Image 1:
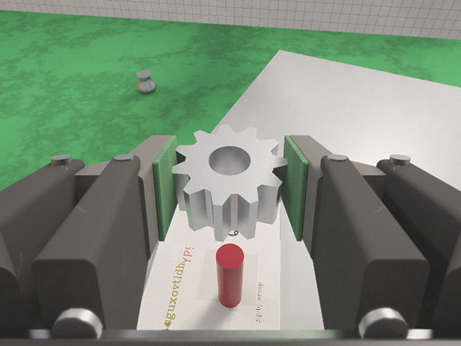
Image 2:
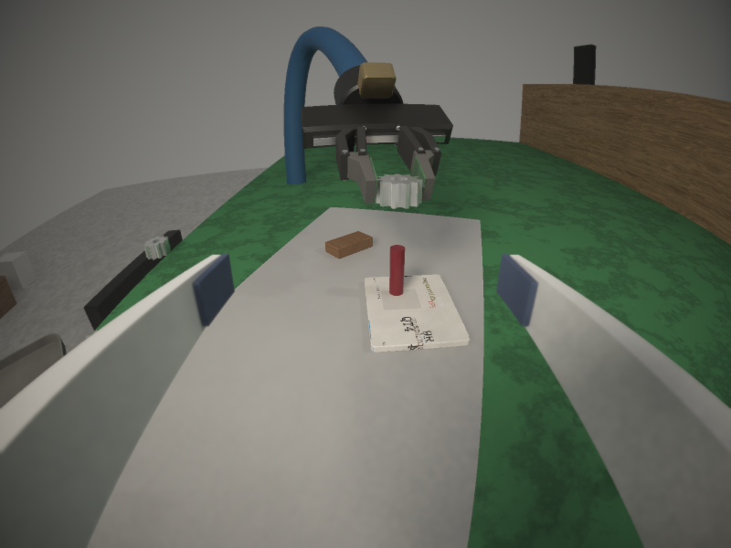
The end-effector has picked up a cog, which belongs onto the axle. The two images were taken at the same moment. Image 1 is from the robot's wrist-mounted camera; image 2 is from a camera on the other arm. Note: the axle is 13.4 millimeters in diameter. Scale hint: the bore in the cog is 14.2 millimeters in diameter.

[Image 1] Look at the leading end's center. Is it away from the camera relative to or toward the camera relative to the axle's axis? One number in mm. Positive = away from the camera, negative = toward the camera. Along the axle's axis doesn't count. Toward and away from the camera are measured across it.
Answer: 0
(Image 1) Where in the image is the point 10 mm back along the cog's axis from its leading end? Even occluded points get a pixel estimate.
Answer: (229, 179)
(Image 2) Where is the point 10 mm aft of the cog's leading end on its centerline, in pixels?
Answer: (398, 190)
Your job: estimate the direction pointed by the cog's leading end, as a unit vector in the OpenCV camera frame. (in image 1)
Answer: [0.00, 0.69, 0.72]
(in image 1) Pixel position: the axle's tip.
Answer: (229, 255)
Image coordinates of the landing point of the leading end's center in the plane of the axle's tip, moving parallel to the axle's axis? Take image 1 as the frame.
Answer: (229, 255)
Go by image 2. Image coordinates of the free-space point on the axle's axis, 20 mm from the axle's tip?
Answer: (398, 226)
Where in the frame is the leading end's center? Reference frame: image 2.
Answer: (398, 201)
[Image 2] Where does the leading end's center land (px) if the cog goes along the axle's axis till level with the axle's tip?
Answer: (397, 248)
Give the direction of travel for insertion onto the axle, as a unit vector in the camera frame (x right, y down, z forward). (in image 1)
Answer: [0.00, 0.69, 0.72]
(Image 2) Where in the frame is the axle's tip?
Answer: (397, 247)
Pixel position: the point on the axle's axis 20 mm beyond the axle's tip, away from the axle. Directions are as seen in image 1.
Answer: (229, 231)
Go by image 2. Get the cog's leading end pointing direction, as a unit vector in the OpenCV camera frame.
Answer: [0.02, 0.88, 0.48]
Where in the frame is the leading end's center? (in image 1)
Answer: (229, 197)
